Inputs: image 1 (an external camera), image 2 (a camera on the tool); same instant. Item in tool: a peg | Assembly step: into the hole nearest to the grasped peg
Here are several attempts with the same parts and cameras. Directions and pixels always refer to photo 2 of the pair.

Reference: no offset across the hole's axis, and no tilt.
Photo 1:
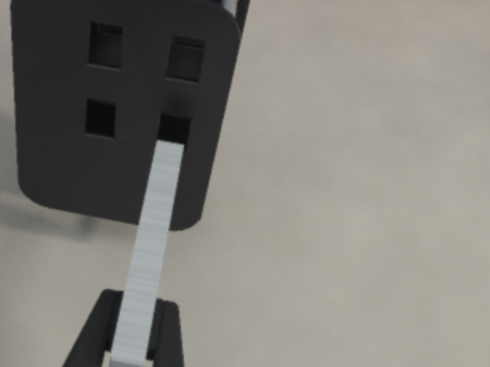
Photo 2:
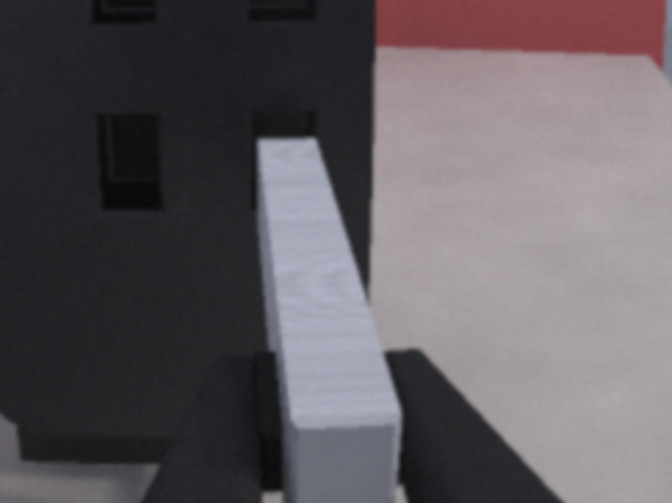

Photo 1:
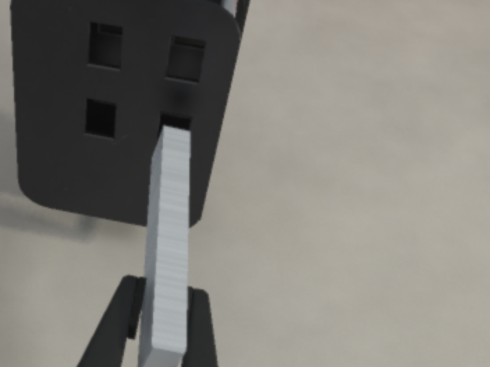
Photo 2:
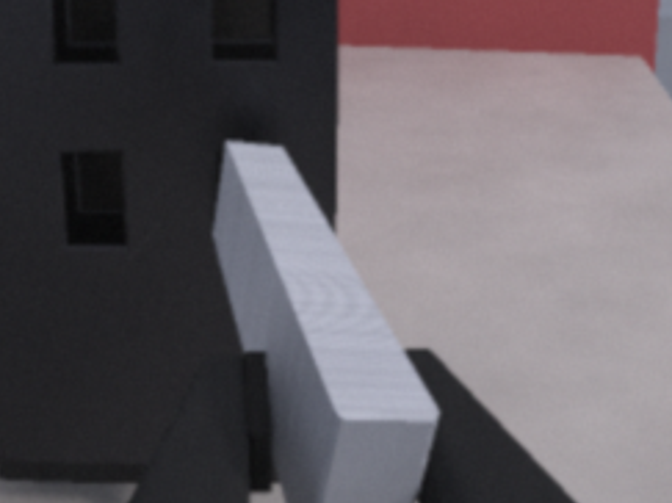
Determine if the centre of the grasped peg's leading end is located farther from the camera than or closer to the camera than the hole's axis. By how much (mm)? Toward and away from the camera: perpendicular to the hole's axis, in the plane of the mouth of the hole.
Closer, 6.0 mm
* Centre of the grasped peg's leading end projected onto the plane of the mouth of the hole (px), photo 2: (245, 167)
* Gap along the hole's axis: 11.5 mm
